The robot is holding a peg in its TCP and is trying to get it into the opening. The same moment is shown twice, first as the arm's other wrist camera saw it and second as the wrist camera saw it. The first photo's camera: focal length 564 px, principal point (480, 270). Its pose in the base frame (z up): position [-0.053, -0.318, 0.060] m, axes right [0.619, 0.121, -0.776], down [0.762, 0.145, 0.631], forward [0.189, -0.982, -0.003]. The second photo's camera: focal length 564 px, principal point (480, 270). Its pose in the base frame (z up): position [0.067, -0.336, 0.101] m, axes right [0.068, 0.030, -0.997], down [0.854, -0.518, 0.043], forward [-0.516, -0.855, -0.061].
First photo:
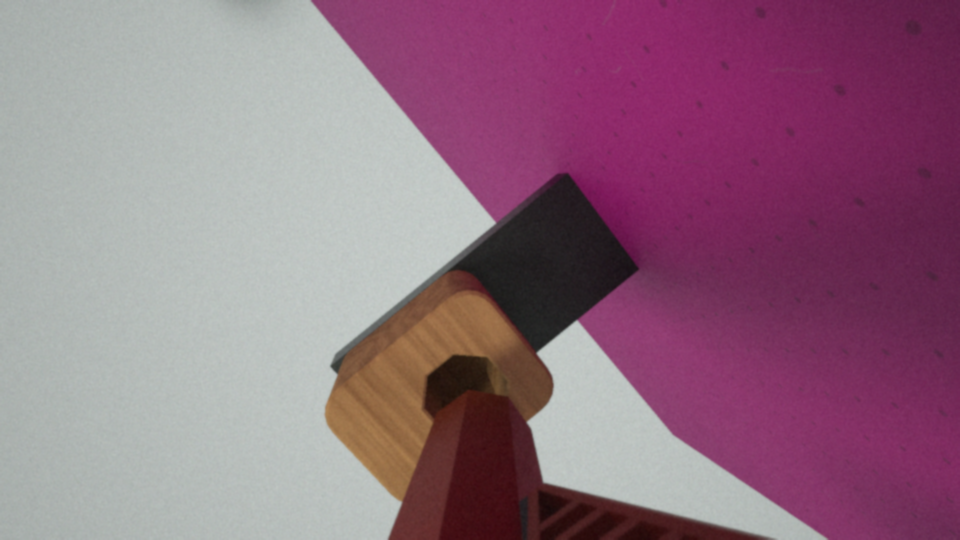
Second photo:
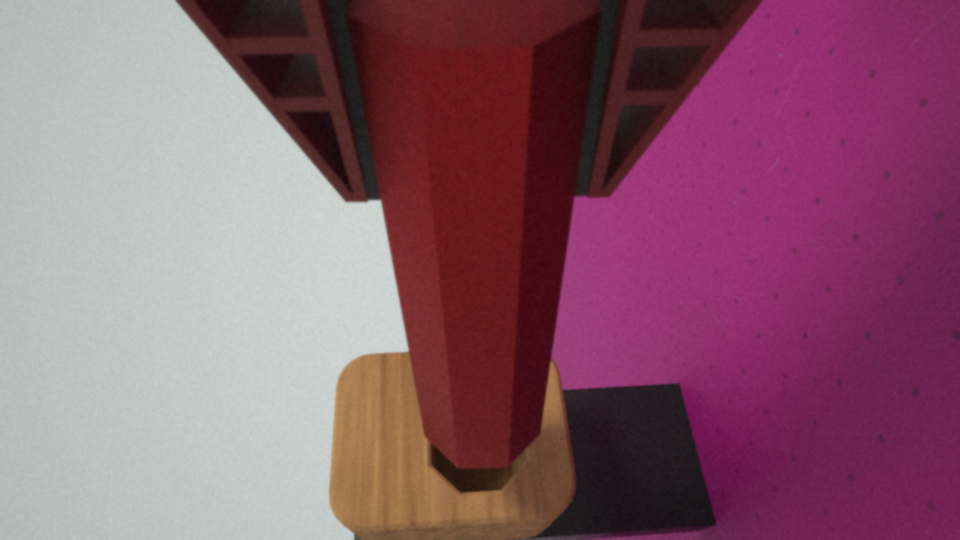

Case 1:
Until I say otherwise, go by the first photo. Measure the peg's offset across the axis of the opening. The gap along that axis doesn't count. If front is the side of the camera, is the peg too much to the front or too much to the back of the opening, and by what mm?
Too much to the back, 1.5 mm.
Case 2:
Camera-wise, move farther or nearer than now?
Nearer
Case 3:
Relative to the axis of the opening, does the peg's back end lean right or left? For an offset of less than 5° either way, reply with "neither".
left
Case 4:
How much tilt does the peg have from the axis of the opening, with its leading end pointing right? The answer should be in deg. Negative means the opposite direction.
6
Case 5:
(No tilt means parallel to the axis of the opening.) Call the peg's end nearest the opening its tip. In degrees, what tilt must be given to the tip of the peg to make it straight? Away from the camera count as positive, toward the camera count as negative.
-10°
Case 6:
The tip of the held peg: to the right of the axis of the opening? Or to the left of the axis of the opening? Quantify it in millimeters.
right, 0.8 mm
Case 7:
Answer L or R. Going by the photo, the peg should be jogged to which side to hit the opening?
L
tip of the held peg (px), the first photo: (480, 440)
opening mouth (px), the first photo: (466, 395)
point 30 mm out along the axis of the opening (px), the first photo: (475, 429)
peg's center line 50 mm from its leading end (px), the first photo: (475, 508)
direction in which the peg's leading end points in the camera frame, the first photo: [0.03, -0.01, 1.00]
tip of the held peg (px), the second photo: (481, 413)
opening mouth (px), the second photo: (477, 441)
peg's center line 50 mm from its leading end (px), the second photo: (479, 292)
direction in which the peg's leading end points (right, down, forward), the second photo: [0.01, 0.68, 0.74]
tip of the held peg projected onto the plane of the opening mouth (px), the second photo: (478, 446)
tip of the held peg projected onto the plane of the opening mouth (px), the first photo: (469, 398)
